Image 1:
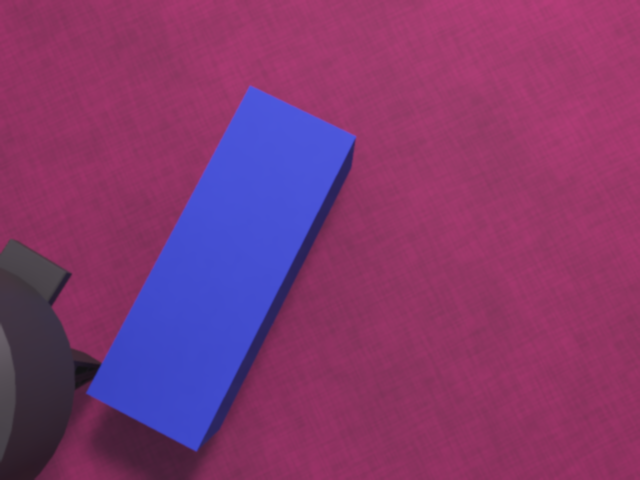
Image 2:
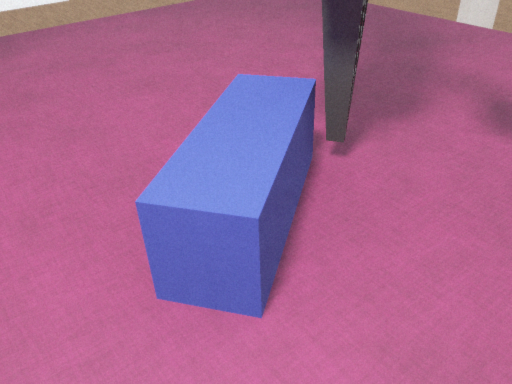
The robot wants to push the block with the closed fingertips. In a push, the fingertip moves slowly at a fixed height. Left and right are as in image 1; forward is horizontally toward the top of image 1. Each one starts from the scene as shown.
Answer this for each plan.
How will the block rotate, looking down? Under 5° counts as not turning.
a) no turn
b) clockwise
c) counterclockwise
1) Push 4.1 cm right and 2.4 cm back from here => c
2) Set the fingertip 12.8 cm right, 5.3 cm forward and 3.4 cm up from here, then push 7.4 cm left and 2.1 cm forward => c
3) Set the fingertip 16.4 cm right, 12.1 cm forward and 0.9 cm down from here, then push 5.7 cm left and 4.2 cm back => c
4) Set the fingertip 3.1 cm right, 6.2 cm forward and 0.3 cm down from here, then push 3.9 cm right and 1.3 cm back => a
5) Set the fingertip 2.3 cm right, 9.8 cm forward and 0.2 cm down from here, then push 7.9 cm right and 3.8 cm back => b
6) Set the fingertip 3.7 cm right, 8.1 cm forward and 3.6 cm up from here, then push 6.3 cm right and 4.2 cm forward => b
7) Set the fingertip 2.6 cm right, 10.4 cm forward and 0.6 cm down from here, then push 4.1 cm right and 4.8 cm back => a
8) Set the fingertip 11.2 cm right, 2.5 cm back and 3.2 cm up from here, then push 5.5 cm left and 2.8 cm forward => b
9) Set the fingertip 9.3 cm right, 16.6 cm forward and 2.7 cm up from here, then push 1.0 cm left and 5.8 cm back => a
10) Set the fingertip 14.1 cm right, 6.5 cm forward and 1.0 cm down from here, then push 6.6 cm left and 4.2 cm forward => c
